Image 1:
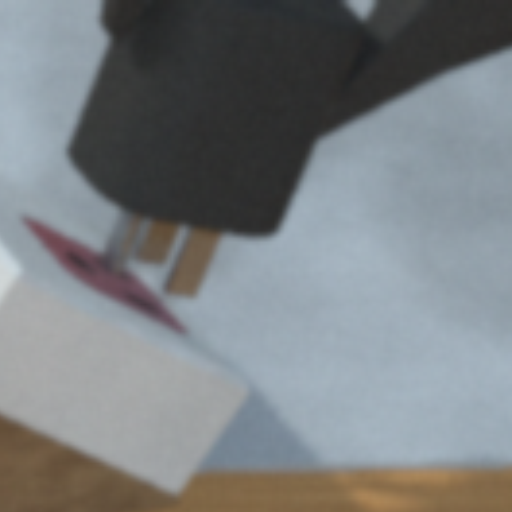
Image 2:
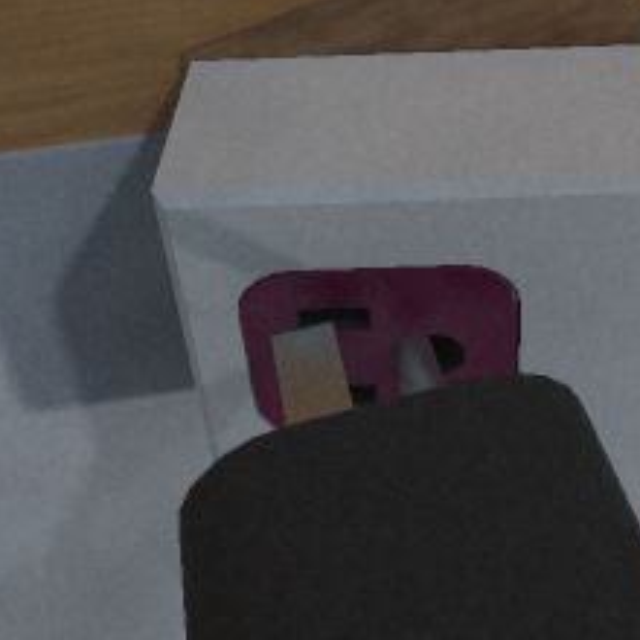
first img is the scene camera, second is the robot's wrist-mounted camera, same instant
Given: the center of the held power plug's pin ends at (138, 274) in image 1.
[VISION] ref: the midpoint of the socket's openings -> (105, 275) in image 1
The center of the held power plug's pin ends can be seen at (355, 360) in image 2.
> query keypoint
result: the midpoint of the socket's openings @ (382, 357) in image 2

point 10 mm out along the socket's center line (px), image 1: (137, 228)
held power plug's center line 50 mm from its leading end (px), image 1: (246, 10)
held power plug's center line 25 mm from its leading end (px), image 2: (417, 597)
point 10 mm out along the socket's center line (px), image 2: (381, 438)
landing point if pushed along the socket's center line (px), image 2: (356, 331)
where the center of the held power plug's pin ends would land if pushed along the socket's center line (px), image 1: (126, 292)
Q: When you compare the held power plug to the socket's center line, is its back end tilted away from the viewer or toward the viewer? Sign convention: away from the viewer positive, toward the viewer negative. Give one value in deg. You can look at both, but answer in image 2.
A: -0.7
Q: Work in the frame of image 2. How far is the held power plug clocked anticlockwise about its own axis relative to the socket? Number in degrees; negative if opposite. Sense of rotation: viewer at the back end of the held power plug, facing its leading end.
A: 0.1
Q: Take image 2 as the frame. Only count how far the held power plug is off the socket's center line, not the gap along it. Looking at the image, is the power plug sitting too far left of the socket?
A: Yes
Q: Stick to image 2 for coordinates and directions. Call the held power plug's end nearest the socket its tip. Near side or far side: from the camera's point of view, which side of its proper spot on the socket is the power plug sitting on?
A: Near side
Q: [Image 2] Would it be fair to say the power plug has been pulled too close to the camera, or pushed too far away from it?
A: pulled
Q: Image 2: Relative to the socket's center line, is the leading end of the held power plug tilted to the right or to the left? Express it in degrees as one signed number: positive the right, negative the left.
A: -14.4
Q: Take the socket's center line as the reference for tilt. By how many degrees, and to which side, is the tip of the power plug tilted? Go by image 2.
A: 14.4° to the left
